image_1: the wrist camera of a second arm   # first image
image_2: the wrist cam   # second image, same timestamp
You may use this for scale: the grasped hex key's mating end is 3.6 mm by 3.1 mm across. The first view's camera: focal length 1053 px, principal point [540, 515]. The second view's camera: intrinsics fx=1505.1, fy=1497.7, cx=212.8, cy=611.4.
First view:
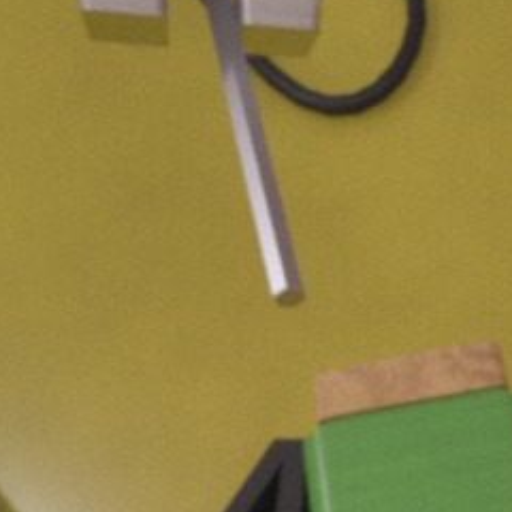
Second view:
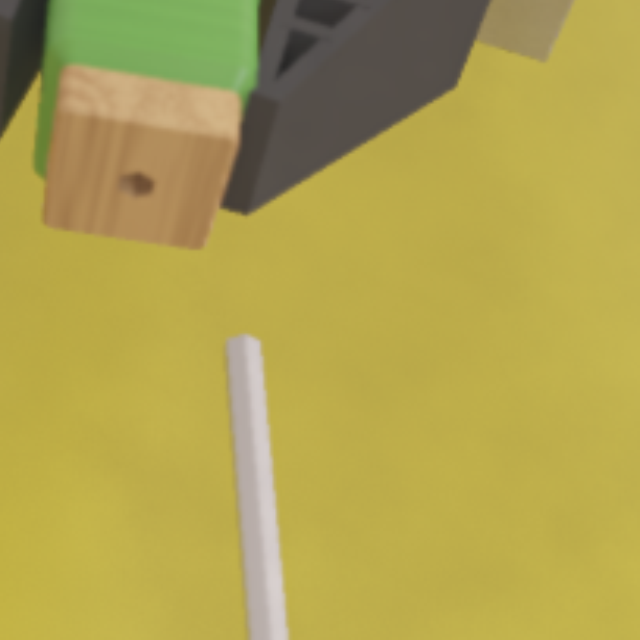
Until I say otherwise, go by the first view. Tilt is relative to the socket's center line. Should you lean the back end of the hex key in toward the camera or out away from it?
away
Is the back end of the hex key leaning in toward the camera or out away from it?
toward
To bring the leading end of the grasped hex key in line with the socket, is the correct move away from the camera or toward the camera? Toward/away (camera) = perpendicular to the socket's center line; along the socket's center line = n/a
Toward
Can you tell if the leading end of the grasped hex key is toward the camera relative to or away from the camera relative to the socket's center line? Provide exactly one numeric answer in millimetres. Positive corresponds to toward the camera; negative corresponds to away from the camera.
-1.2
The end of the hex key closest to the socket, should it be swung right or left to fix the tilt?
It should be swung left.
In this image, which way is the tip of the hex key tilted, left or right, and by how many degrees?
Right, 5.1 degrees
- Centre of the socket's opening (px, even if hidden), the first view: [417, 408]
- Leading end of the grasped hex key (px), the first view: [290, 298]
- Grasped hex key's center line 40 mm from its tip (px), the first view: [228, 42]
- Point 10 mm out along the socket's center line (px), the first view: [402, 328]
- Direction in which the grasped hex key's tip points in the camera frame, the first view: [0.29, 0.86, -0.43]
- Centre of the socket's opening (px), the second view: [136, 185]
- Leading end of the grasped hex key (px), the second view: [241, 344]
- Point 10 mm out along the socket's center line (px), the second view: [130, 268]
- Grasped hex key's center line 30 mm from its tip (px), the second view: [266, 631]
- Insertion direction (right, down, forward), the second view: [0.03, -0.91, 0.42]
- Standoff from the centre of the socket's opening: 16.7 mm
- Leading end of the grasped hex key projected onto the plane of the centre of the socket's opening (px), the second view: [245, 203]
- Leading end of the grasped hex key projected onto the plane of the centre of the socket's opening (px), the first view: [306, 430]
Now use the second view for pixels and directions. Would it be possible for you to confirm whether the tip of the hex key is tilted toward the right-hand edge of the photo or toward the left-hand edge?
It is tilted toward the left-hand edge.
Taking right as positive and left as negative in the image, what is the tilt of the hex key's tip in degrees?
-5.2°
